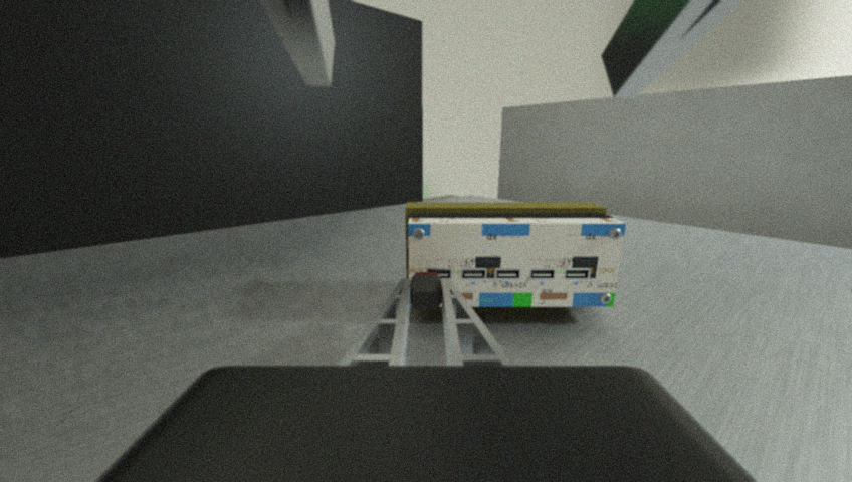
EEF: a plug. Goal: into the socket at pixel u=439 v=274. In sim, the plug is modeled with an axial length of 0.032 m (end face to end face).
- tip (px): [425, 275]
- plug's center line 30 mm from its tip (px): [425, 299]
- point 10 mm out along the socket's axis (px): [440, 280]
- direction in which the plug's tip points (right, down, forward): [0.00, -0.26, 0.96]
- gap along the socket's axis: 4 mm
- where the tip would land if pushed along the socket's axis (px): [426, 272]
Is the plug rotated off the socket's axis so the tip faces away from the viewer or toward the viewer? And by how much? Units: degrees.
0°
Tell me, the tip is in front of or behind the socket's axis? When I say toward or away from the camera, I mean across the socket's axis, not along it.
in front
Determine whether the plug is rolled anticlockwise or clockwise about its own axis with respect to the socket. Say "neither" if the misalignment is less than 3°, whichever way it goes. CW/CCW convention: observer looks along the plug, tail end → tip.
neither
